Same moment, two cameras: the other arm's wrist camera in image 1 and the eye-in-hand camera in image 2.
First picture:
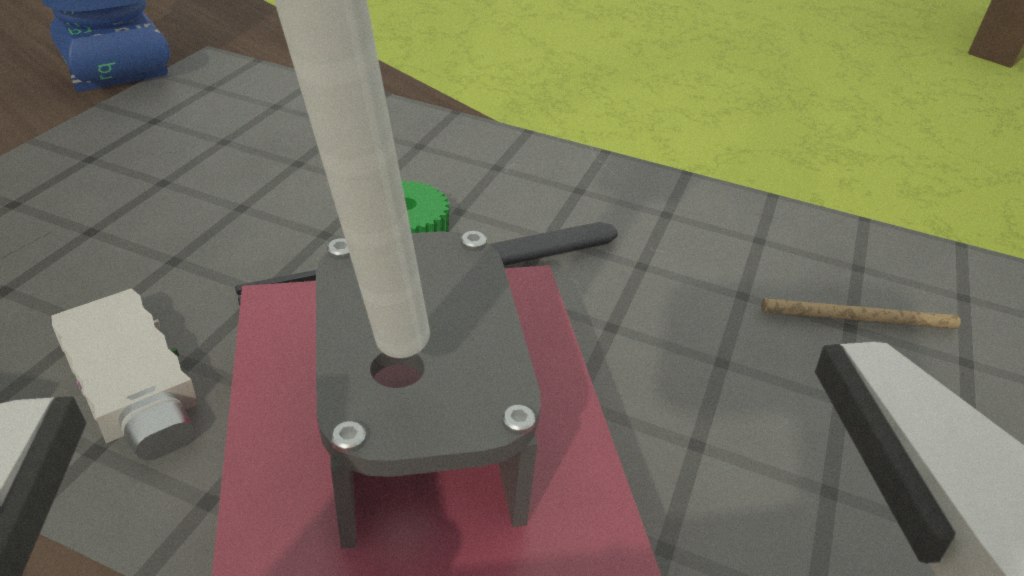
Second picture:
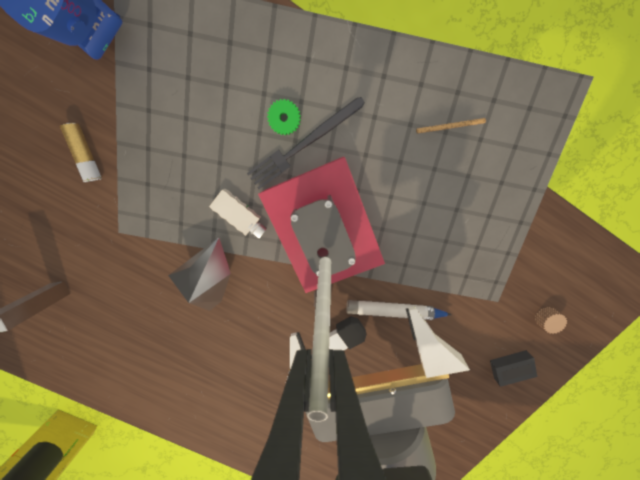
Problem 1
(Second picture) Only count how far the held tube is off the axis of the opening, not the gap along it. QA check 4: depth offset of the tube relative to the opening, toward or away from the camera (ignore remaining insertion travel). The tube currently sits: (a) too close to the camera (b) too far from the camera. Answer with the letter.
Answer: b
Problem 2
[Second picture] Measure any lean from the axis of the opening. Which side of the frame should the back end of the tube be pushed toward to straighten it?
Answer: Right
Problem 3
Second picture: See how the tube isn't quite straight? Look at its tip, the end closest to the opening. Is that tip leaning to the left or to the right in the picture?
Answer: Right
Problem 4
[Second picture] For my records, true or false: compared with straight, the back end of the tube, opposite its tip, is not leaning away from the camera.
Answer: False
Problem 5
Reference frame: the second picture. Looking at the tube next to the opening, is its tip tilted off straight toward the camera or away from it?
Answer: Its tip is tilted off toward the camera.
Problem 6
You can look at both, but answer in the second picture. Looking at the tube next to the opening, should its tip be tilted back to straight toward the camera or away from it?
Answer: Its tip should be tilted back away from the camera.
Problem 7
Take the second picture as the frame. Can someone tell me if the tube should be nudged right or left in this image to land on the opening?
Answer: It should be nudged left.
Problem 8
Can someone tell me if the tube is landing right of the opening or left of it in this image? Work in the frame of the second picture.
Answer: It's landing right of it.
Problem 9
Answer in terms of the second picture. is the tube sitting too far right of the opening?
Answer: yes
